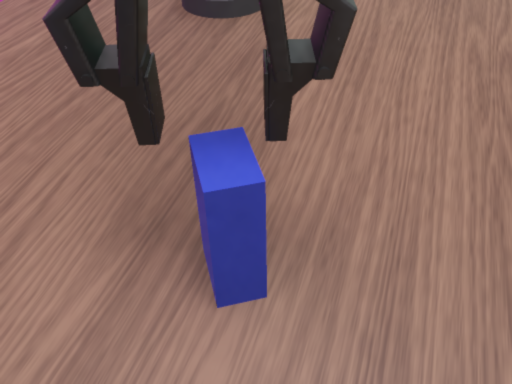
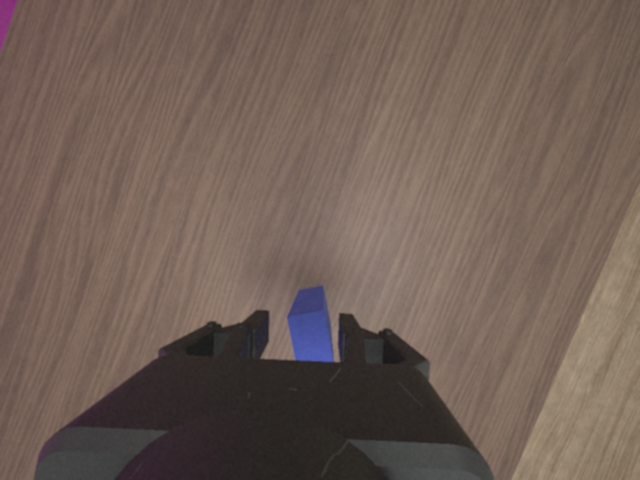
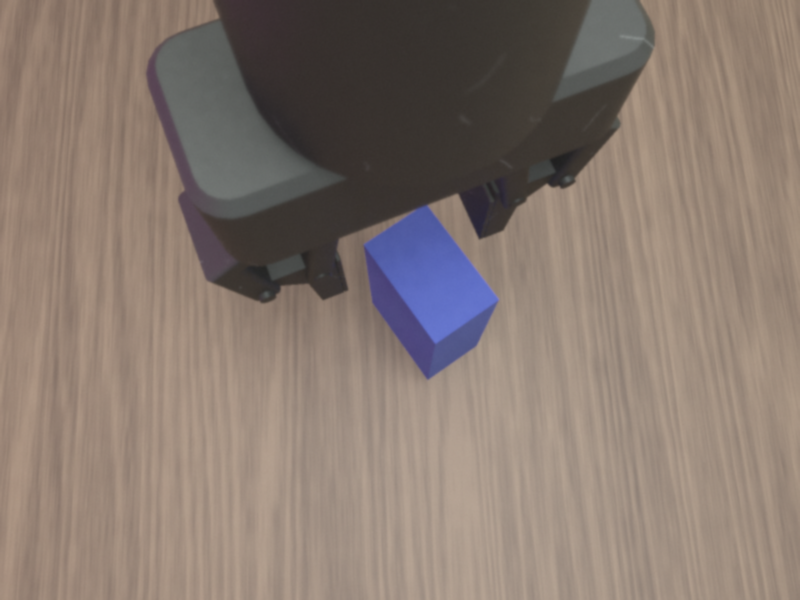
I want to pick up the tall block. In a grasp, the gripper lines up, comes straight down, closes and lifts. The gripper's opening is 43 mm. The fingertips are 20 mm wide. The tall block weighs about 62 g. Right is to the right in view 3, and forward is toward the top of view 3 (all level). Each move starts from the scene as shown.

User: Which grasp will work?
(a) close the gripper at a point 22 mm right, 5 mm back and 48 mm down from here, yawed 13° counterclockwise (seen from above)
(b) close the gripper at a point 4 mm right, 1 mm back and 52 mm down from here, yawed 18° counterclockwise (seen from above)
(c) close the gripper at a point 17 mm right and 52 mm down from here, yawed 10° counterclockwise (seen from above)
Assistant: (b)

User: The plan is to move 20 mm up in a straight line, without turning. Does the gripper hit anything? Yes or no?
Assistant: No

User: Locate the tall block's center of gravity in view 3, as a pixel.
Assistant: (426, 301)
